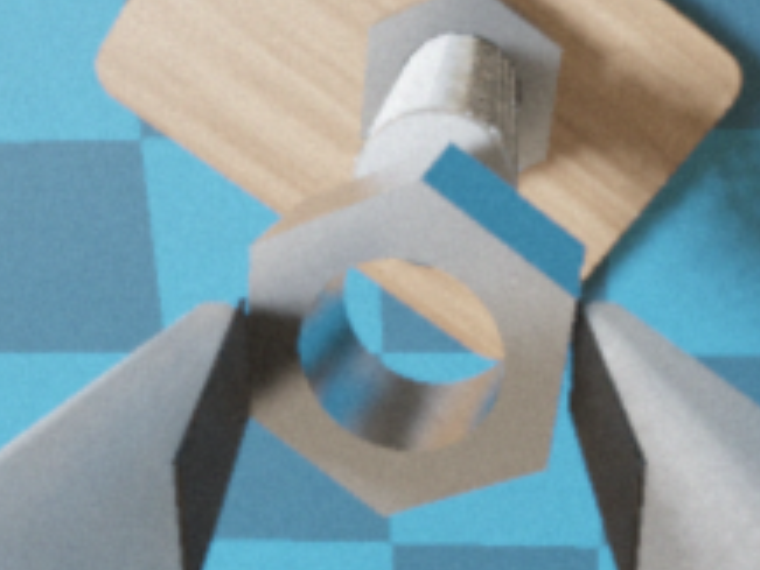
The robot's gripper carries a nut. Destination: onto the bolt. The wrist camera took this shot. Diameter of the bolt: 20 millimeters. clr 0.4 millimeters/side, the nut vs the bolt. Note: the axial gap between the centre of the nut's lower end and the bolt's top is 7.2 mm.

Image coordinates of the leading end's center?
(433, 299)
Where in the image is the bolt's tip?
(433, 190)
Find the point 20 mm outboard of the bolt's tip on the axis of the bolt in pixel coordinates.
(419, 242)
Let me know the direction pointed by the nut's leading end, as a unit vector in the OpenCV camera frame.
[0.21, -0.36, 0.91]
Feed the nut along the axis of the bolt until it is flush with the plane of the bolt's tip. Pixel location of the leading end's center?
(437, 278)
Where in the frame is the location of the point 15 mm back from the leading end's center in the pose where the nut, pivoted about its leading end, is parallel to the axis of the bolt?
(423, 351)
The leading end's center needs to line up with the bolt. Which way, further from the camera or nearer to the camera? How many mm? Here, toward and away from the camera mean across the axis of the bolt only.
Nearer, 10.4 mm
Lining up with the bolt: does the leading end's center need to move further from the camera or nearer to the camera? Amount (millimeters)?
Nearer, 10.4 mm
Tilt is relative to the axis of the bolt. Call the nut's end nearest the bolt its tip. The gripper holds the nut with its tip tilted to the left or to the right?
The tip is tilted to the right.
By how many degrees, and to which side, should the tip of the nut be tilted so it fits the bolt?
7° to the left
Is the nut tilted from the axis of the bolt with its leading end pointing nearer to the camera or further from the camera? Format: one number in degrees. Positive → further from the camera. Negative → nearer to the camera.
-2
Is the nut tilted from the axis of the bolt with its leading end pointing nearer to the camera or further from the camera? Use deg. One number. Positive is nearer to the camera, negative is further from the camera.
2
